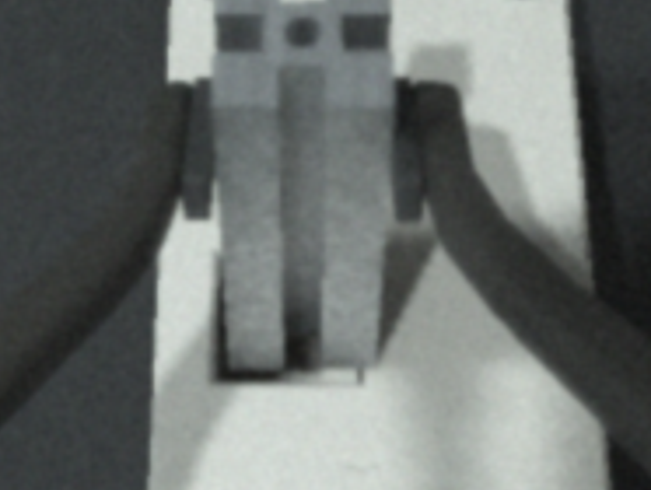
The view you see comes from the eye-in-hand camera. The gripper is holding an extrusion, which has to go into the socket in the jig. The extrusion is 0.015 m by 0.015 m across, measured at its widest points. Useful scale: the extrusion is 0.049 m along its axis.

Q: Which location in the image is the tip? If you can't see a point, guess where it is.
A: (302, 304)
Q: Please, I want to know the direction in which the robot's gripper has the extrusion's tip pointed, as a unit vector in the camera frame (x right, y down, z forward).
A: [0.05, 0.52, 0.85]
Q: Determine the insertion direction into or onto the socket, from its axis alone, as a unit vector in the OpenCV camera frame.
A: [0.05, 0.52, 0.85]
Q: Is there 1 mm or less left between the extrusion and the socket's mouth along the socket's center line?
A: yes
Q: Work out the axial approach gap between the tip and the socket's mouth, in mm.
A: 0
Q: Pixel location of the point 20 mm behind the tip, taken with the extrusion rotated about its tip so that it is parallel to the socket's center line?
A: (302, 207)
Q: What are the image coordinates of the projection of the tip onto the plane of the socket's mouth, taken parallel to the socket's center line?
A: (302, 305)
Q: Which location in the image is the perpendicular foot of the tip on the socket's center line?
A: (289, 313)
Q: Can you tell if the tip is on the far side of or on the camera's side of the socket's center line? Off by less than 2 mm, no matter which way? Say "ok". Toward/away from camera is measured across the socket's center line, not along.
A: ok
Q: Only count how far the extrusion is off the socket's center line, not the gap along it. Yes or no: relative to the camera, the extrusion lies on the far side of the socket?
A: Yes
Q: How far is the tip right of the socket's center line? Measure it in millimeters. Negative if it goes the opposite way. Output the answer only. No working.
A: 1
